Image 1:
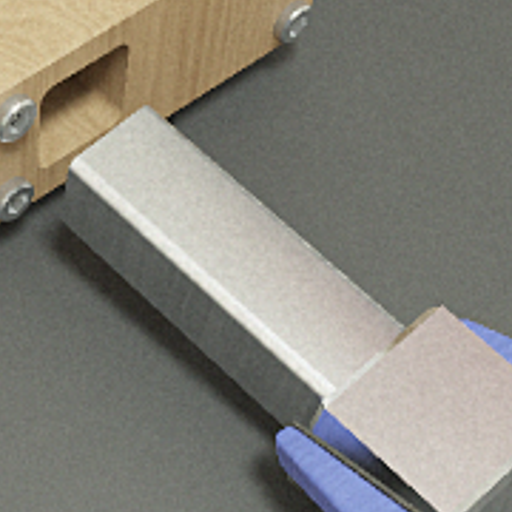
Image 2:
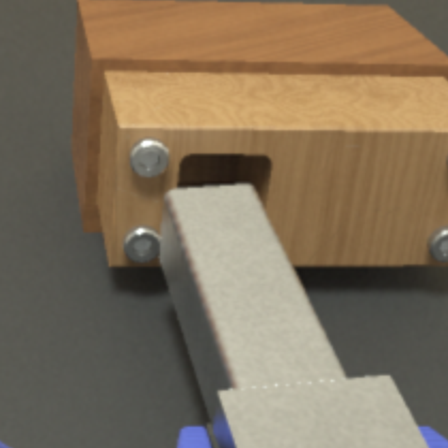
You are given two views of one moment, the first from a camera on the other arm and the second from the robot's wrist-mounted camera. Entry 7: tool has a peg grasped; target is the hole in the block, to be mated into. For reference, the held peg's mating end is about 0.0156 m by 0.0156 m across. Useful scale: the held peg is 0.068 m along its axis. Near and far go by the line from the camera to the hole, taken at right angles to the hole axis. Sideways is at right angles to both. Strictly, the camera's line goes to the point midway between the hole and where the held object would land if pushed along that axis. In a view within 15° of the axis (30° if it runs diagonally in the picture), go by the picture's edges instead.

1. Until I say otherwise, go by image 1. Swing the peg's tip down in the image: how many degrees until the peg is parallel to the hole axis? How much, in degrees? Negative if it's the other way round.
1
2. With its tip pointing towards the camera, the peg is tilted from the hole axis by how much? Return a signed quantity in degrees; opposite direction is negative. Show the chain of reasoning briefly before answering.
Tip at [104, 164]
50 mm back along its center line: [372, 404]
If it were straight, that would be at [367, 394]
The difference has a component of 14.8 px away from the camera
At about 2.16 px/mm, that's 14.8 / 2.16 = 6.9 mm
Its rear end leans asin(6.9 / 50) = 8° that way, so its tip points towards the camera
Final answer: 8
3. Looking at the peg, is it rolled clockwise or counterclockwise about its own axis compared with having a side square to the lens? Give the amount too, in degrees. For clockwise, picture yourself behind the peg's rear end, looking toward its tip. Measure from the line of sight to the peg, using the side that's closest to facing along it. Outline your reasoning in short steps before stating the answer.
Across its tip, its midline runs from [64, 194] to [143, 133]
Square to the camera, that would run from [66, 205] to [142, 121]
So it's rolled about 29° clockwise
Final answer: 29° clockwise
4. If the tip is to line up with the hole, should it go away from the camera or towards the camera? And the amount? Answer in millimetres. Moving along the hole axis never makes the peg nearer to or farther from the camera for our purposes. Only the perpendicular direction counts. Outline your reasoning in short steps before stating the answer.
Image 1: tip at [104, 164], hole at [83, 107]
Image 2: tip at [206, 225], hole at [222, 196]
Let g be the gap along the axis, d the offset away from image 1's camera, and s the offset downward in image 1
s ≈ 4.0 mm
In image 1 it looks 7.4 mm out along the axis: 0.87 g + 0.5 d = 7.4
In image 2 it looks 3.5 mm out along the axis: 0.5 g + 0.86 d + 0.1 s = 3.5
Solving: g = 9.7 mm, d = -2.0 mm
Final answer: 2.0 mm away
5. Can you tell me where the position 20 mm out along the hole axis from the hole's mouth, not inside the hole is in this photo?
[178, 188]
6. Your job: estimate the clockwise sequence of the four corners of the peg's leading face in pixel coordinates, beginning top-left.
[69, 162], [151, 100], [136, 165], [59, 224]
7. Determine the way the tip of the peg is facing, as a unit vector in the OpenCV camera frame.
[-0.65, -0.68, 0.33]
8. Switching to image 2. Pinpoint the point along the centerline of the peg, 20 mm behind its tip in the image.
[237, 302]
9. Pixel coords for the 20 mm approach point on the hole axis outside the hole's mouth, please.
[246, 253]
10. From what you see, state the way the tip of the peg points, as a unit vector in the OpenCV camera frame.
[-0.15, -0.57, 0.81]
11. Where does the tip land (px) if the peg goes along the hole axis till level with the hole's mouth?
[196, 198]
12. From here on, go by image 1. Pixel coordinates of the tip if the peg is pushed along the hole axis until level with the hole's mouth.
[59, 124]
